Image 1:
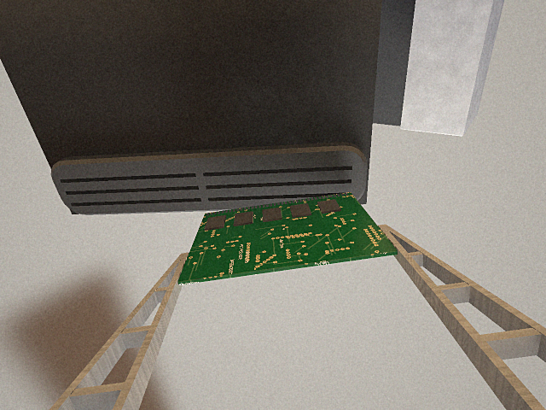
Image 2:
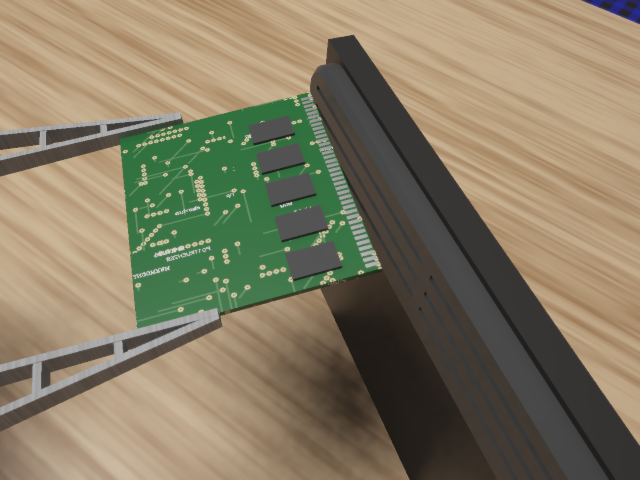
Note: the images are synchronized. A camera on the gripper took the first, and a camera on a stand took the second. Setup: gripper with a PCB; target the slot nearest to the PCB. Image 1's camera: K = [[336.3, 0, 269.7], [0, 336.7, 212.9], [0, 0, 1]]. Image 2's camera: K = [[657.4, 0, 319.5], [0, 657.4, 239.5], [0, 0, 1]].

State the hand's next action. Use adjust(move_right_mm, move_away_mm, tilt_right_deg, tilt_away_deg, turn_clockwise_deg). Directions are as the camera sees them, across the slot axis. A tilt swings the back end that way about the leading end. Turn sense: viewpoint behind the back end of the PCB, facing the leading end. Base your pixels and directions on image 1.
adjust(-0.2, -0.2, -5, 10, 4)
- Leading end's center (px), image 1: (277, 203)
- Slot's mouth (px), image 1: (278, 196)
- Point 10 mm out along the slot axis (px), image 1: (277, 206)
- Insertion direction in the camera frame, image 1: [0.07, -0.53, 0.85]
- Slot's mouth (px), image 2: (364, 166)
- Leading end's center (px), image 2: (342, 170)
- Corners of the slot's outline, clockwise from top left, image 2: (318, 86), (421, 259), (420, 264), (318, 91)
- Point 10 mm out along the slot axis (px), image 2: (334, 173)
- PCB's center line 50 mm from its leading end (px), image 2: (180, 212)
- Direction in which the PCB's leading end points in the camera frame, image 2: [0.96, -0.26, 0.08]
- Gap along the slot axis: 7 mm
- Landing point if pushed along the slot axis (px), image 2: (364, 165)
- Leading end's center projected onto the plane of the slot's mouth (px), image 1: (278, 197)
